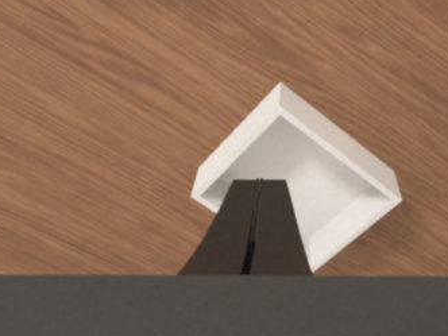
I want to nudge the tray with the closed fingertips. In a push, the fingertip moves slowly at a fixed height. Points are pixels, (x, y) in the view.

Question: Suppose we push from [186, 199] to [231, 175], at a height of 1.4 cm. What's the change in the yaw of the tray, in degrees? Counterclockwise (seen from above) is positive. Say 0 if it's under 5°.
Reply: -19
